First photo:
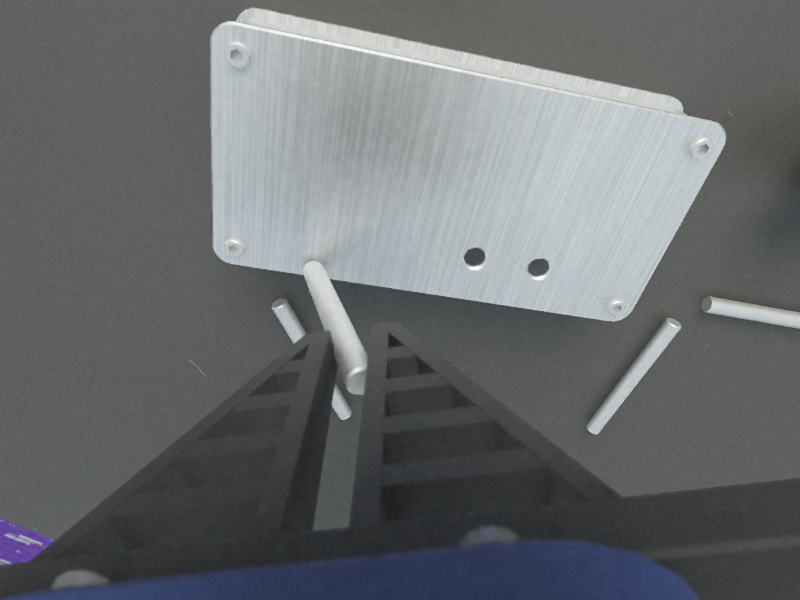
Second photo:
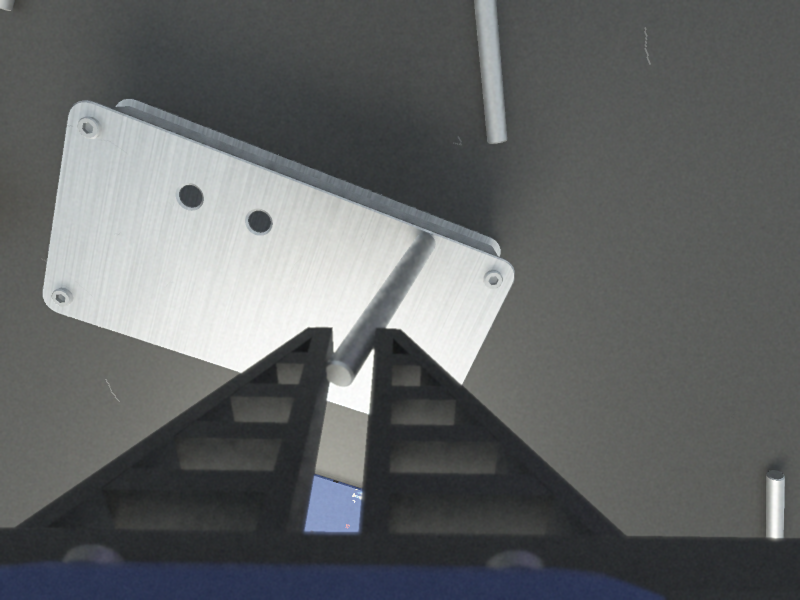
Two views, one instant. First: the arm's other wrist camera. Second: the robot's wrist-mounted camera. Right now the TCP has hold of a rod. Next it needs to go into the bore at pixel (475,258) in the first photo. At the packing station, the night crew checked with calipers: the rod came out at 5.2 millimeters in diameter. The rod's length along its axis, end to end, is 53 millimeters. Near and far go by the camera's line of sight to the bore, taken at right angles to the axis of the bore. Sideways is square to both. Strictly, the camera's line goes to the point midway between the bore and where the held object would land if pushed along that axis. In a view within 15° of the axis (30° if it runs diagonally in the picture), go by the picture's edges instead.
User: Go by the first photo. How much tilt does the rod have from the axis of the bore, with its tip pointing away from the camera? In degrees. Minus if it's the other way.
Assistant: 12

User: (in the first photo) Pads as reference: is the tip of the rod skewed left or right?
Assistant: Left

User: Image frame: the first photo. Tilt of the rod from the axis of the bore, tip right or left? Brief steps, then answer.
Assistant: Tip at [313, 270]
50 mm back along its center line: [357, 372]
If it were straight, that would be at [279, 427]
The difference has a component of 82.6 px right
At about 6.01 px/mm, that's 82.6 / 6.01 = 13.7 mm
Its rear end leans asin(13.7 / 50) = 16° that way, so its tip points left
Final answer: Left

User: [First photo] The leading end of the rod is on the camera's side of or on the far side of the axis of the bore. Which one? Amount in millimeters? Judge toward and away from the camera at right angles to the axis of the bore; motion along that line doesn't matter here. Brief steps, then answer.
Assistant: The first photo: tip at [313, 270], bore at [475, 258]
The second photo: tip at [425, 242], bore at [258, 222]
Let g be the gap along the axis, d the offset away from the first photo's camera, and s the offset to the right in the first photo
s ≈ -40.1 mm
In the first photo it looks -7.7 mm out along the axis: 0.53 g + 0.81 d + 0.24 s = -7.7
In the second photo it looks -24.9 mm out along the axis: 0.34 g - 0.73 d + 0.59 s = -24.9
Solving: g = 0.6 mm, d = 2.0 mm
Final answer: 2.0 mm to the far side

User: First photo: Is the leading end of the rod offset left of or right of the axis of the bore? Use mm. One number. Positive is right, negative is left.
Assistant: -40.1
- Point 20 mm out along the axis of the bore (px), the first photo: [487, 306]
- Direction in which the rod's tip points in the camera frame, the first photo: [-0.29, -0.38, 0.88]
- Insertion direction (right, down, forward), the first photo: [-0.02, -0.58, 0.82]
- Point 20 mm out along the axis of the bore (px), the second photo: [234, 245]
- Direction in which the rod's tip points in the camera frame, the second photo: [0.30, -0.48, 0.82]
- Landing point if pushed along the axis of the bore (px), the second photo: [425, 241]
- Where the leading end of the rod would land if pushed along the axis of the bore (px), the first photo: [313, 268]
